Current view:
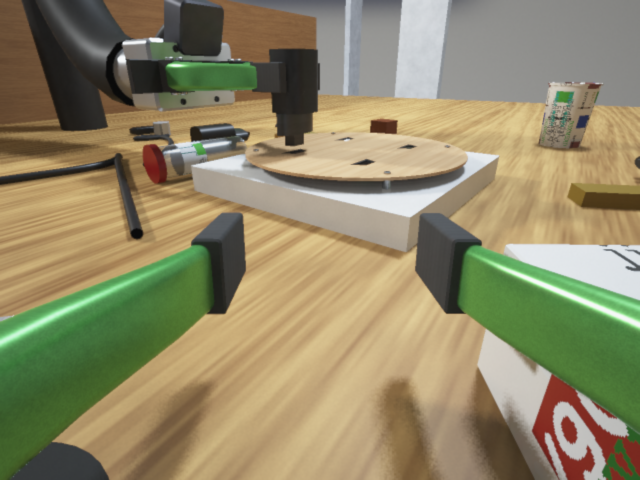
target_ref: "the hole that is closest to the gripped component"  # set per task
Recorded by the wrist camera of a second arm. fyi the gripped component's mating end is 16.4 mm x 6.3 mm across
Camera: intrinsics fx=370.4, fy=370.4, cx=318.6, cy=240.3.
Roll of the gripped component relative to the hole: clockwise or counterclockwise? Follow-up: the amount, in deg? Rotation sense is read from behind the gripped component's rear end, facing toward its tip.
0°
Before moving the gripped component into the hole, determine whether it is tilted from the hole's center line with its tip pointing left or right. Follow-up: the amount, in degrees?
0°
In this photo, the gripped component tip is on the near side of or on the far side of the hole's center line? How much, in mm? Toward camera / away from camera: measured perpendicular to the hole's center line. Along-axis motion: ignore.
Hard to tell from this view: probably between 4 mm to the near side and 12 mm to the far side. I'd look again from closer, or from another side.
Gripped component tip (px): (296, 144)
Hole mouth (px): (296, 151)
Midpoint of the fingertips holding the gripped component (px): (301, 77)
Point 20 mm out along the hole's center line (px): (295, 123)
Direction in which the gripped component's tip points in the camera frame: [0.00, 0.91, 0.42]
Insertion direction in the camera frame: [0.00, 0.91, 0.42]
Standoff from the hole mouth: 5 mm
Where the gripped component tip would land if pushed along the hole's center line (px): (296, 151)
